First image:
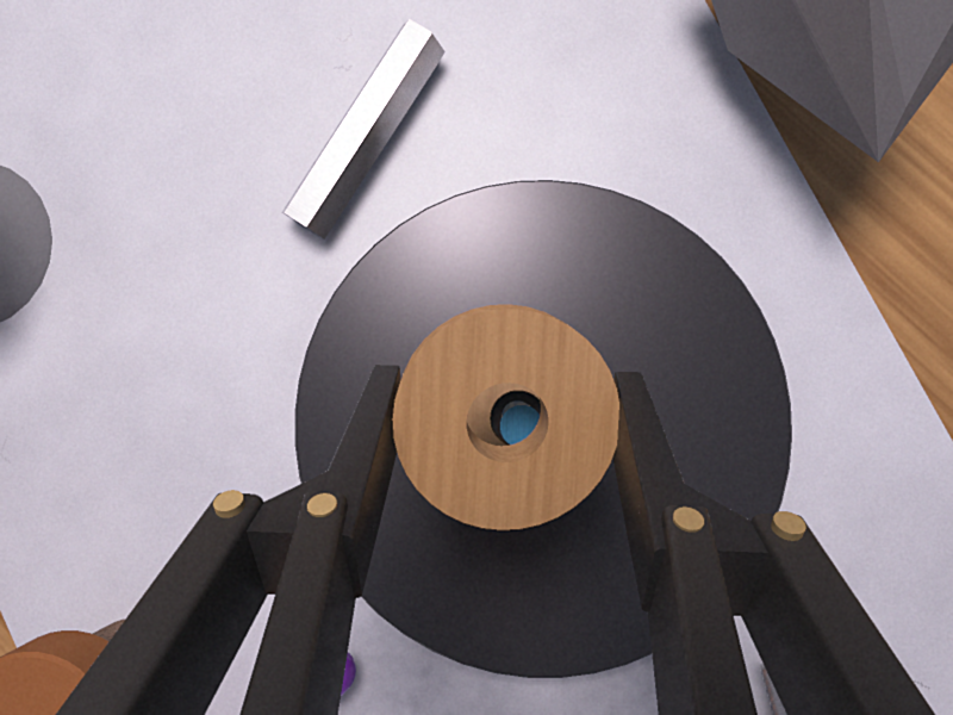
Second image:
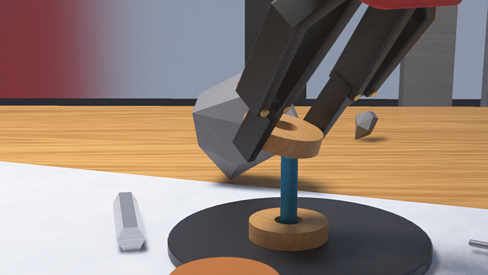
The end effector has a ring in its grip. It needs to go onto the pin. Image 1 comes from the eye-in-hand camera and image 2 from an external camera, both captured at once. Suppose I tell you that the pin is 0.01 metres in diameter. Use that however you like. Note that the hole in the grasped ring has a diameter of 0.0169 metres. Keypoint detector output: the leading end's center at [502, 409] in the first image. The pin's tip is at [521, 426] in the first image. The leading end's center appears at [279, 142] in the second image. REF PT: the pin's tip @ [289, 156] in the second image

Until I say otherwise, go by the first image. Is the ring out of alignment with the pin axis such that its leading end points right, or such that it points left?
Left
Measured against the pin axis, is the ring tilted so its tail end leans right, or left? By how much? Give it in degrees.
5° right
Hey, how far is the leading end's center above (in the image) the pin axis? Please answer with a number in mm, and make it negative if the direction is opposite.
4.2
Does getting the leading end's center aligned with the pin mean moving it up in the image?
No
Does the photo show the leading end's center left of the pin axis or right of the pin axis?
Left
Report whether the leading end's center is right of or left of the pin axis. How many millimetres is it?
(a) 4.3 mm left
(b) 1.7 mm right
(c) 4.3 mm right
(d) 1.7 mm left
a
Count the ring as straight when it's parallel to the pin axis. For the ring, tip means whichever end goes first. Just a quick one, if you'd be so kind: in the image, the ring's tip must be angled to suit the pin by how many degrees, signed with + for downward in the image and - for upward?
+13°
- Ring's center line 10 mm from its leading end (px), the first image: [507, 422]
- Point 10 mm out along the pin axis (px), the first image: [522, 429]
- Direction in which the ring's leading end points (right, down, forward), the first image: [-0.05, -0.18, 0.98]
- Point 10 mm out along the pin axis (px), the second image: [289, 139]
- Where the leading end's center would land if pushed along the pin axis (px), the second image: [279, 156]
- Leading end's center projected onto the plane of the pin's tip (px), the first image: [503, 408]
